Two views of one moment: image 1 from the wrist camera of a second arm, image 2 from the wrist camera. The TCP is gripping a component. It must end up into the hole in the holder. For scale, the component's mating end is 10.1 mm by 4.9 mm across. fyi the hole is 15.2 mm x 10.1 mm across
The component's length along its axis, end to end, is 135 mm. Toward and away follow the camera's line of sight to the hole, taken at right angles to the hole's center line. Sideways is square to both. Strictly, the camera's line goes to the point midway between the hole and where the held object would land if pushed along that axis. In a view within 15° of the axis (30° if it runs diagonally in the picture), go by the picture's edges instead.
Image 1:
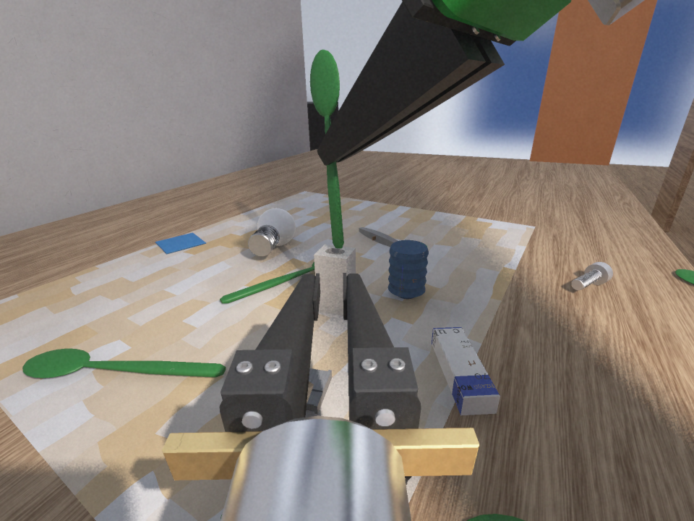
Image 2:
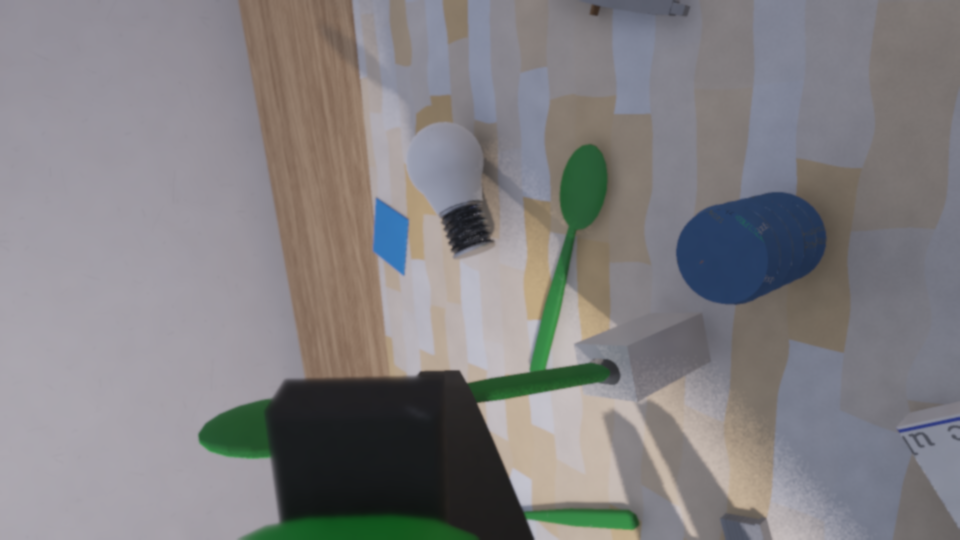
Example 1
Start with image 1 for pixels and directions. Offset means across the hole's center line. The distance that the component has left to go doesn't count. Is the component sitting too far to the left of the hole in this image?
No
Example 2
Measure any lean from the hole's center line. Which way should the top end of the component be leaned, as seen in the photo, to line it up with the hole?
Right
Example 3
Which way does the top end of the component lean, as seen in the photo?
Left
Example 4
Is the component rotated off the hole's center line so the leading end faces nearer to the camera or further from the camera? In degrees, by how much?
11.4° nearer
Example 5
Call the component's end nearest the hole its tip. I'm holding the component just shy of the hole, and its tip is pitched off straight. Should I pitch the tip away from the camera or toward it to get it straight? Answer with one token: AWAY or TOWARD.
AWAY
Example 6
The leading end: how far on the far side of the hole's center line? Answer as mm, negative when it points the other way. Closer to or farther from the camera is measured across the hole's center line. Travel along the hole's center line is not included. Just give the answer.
0
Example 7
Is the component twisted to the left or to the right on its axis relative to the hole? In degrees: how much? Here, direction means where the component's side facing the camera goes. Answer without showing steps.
20.6° left
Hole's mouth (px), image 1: (335, 251)
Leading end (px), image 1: (338, 248)
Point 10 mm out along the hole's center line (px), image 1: (334, 239)
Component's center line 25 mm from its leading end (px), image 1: (335, 215)
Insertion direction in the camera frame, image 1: [0.02, 0.90, 0.43]
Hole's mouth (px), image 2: (604, 371)
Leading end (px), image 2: (604, 370)
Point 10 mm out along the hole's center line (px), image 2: (586, 379)
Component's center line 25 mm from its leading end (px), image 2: (550, 379)
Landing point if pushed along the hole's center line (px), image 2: (608, 368)
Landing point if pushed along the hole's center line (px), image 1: (338, 251)
